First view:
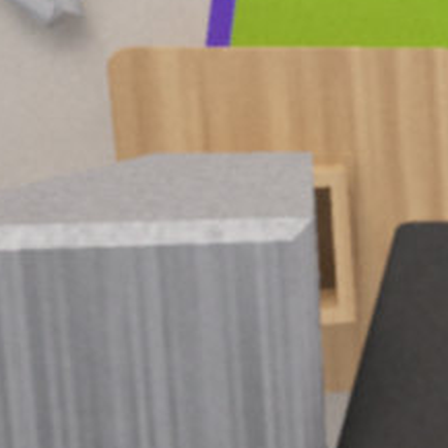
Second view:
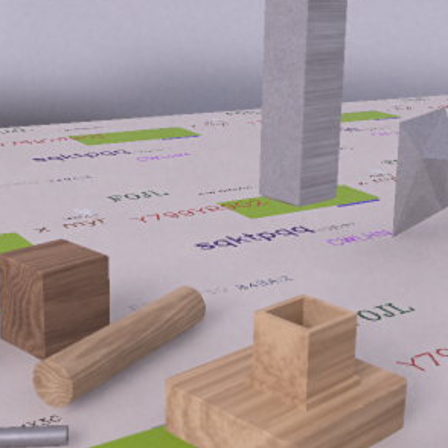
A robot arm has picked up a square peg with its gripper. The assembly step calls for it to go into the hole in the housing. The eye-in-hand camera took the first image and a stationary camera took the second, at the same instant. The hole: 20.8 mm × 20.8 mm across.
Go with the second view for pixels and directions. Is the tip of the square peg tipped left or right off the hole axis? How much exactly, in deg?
0°
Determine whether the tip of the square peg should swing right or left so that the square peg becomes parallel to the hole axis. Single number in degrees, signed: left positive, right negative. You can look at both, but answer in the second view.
0
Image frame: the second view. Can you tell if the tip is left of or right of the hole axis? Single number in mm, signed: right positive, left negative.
-4.6
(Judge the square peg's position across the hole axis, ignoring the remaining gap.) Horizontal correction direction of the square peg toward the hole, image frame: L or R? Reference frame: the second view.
R
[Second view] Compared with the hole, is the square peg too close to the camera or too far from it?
Too close
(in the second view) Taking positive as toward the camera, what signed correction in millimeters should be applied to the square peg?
-7.3 mm
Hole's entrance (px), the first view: (268, 251)
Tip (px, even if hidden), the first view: (240, 223)
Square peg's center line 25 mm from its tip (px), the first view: (226, 244)
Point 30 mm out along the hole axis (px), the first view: (261, 274)
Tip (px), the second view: (297, 198)
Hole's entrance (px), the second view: (306, 312)
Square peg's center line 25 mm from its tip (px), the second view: (301, 123)
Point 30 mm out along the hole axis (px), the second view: (309, 231)
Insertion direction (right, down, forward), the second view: [-0.05, 0.96, 0.27]
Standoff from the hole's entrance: 43.5 mm
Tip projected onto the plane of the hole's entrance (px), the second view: (292, 319)
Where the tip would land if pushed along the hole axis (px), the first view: (255, 200)
